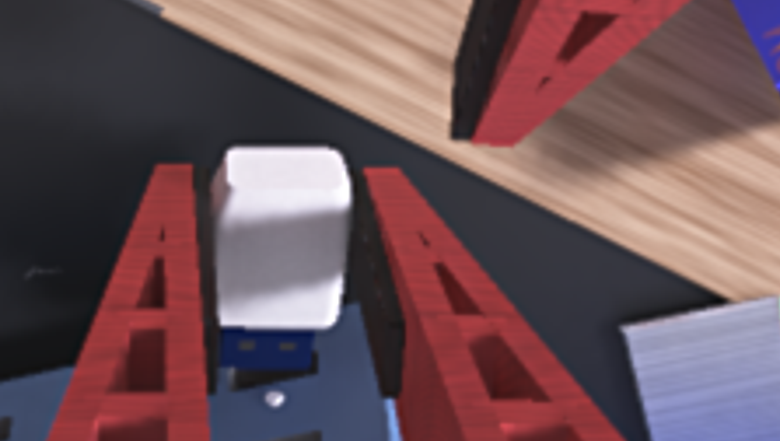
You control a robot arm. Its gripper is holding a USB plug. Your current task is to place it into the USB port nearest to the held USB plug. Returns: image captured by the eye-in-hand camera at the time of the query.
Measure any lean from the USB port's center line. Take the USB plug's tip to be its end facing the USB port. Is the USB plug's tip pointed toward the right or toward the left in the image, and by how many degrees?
Toward the left, 15.5°

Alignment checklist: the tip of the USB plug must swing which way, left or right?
right

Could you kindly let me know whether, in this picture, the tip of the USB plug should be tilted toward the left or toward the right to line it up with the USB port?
The tip should be tilted toward the right.

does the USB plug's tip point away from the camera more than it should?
yes
